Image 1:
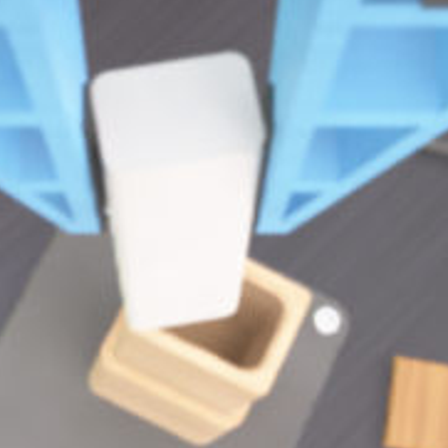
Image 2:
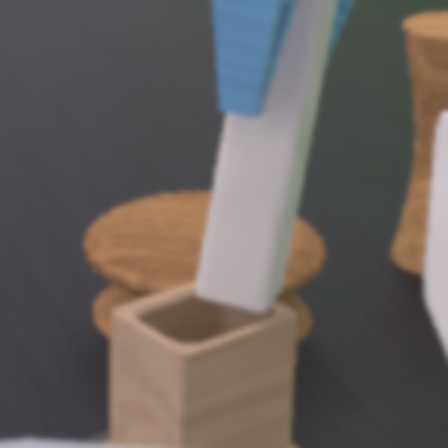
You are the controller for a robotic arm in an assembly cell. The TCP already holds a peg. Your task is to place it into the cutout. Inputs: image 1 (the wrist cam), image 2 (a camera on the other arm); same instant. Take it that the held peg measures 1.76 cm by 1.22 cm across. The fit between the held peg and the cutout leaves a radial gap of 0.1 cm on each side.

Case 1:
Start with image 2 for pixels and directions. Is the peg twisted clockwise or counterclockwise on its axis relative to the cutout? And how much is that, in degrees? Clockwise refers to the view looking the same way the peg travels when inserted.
36° counterclockwise

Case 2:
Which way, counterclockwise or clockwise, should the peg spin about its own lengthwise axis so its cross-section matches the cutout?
clockwise

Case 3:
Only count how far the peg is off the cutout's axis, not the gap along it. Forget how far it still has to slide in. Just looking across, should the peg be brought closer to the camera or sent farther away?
closer

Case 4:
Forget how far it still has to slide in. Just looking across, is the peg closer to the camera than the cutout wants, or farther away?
farther away

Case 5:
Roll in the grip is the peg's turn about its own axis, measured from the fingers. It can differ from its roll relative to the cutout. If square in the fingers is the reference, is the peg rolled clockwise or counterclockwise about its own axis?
counterclockwise

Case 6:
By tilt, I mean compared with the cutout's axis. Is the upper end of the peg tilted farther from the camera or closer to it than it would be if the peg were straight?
farther

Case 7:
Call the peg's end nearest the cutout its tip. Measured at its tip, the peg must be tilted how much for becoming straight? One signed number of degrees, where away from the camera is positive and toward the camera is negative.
+7°

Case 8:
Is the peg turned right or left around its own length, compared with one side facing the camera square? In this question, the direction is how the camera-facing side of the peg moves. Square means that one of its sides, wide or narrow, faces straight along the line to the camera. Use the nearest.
left

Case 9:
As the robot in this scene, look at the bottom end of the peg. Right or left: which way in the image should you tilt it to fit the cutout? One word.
right
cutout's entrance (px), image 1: x=221, y=310
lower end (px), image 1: x=177, y=286
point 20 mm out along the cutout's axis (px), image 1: x=248, y=279
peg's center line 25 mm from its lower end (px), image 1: x=177, y=227
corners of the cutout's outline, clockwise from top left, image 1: x=186, y=245, x=292, y=300, x=256, y=376, x=147, y=320
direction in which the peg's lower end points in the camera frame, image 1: [0.00, 0.27, 0.96]
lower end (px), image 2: x=239, y=288
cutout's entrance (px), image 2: x=203, y=312
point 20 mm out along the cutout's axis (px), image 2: x=207, y=199
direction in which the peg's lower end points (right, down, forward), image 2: [-0.15, 0.97, 0.22]
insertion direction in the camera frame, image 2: [0.00, 0.95, 0.31]
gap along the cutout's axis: 2 mm
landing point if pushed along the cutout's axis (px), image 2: x=239, y=299
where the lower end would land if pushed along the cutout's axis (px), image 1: x=175, y=289

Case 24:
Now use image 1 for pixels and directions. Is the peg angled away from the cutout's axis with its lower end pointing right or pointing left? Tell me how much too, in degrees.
9° right

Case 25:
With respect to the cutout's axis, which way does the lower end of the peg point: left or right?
right
